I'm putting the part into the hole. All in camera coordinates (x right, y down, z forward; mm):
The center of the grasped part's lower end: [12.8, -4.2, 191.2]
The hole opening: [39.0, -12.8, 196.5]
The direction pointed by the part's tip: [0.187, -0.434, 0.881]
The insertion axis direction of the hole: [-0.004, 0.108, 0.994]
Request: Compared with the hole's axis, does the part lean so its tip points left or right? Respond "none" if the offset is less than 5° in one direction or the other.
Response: Right
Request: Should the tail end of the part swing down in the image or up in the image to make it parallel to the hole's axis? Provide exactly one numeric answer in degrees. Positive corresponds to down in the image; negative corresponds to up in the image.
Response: -32
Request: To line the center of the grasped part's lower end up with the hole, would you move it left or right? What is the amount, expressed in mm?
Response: Right, 26.2 mm
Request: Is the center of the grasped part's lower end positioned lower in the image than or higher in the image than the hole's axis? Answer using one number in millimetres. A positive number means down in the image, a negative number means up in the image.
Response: 9.2
